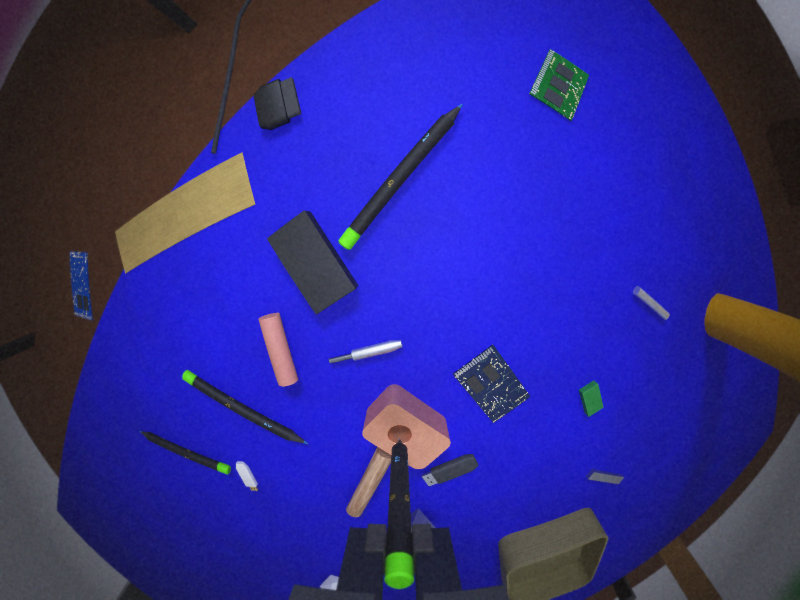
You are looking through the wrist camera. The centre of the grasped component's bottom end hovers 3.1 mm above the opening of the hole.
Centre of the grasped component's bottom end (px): (399, 439)
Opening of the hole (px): (399, 434)
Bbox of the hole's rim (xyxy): [387, 425, 411, 444]
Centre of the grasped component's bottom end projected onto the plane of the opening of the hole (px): (399, 436)
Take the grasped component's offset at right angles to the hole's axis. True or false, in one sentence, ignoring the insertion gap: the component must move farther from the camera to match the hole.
False, it must not move farther from the camera.
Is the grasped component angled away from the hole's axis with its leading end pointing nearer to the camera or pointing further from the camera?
Further
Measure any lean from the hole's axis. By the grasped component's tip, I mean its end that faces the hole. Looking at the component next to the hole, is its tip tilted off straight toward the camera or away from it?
Its tip is tilted off away from the camera.
